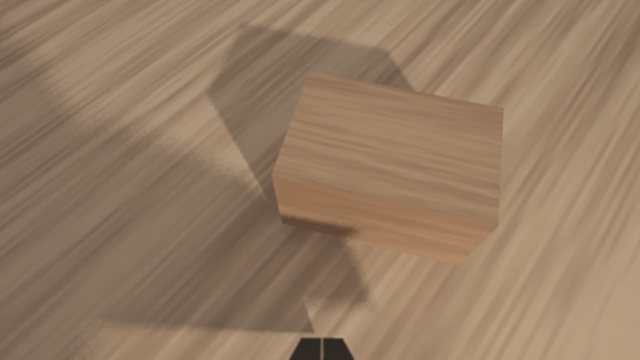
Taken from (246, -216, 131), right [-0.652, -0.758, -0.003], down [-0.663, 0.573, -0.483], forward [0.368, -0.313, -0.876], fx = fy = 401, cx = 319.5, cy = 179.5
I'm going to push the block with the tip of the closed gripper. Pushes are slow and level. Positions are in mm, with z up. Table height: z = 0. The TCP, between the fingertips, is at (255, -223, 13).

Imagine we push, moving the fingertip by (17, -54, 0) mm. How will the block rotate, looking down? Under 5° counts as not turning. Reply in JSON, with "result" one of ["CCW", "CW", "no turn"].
{"result": "CCW"}

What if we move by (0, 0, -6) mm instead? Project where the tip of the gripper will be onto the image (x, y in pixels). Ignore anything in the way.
(321, 356)
